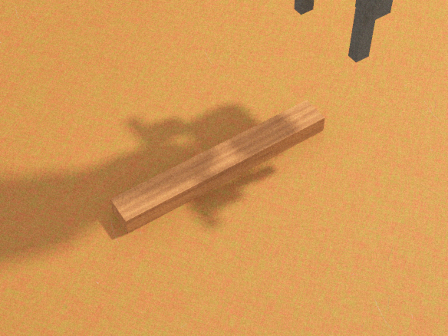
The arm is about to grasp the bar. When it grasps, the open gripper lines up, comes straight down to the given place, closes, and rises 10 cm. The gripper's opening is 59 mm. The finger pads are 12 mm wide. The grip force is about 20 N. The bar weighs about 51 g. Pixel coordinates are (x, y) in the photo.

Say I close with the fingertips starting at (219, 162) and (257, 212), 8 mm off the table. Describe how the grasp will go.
A finger hits the bar on the way in.
